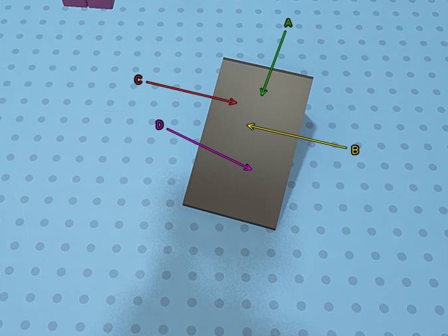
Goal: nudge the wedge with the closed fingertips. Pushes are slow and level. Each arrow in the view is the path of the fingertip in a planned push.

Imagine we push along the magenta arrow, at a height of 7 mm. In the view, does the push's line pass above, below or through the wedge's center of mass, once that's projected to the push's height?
Below it

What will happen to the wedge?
It slides, and turns counterclockwise by about 45° (seen from above).
